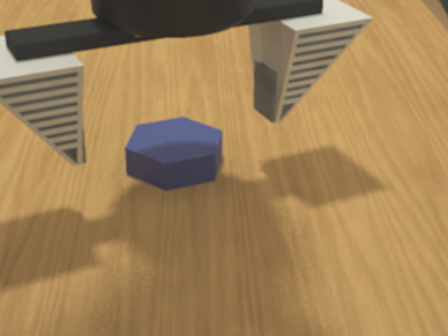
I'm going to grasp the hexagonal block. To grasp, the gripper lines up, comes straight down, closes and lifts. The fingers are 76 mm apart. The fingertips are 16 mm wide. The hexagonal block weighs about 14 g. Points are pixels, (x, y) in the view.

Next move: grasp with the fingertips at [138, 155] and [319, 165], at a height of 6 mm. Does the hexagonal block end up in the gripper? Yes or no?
No
